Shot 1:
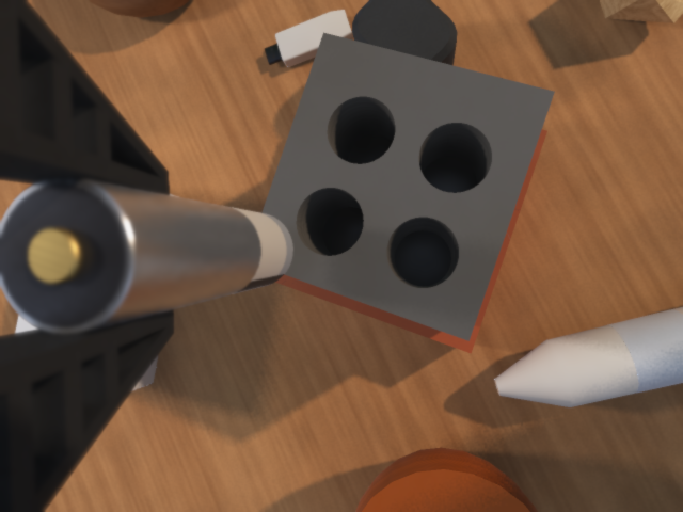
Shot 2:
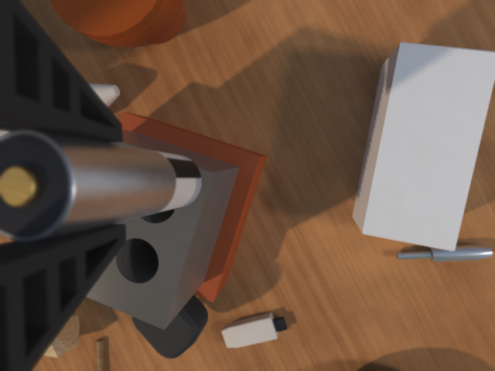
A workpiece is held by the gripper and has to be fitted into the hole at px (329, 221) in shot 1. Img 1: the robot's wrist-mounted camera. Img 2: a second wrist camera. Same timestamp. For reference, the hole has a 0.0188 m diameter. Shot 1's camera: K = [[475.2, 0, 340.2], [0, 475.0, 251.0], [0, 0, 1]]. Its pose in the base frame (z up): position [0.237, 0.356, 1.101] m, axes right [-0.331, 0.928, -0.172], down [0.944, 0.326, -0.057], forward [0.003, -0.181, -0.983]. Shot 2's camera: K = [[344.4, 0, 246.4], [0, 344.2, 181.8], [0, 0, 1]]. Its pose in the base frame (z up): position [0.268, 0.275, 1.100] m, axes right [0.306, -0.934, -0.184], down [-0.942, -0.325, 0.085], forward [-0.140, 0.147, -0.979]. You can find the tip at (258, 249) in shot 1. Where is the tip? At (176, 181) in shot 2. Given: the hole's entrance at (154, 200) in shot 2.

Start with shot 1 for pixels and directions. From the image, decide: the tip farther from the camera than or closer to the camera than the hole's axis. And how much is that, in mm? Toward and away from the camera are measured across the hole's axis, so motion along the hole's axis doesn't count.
11.7 mm farther

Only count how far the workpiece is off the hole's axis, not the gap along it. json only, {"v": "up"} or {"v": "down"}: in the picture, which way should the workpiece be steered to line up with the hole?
{"v": "up"}

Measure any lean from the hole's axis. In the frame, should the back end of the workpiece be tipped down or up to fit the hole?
up
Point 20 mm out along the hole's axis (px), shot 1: (312, 211)
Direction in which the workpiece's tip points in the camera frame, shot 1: [0.18, -0.01, 0.98]
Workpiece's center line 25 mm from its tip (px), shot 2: (141, 182)
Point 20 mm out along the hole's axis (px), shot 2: (127, 208)
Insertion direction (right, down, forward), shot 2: [0.18, -0.09, 0.98]
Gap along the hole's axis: 13.7 mm
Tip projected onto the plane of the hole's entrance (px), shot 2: (190, 178)
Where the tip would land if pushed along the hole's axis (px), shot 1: (275, 252)

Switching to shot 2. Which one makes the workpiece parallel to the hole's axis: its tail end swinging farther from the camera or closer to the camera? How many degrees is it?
1° farther
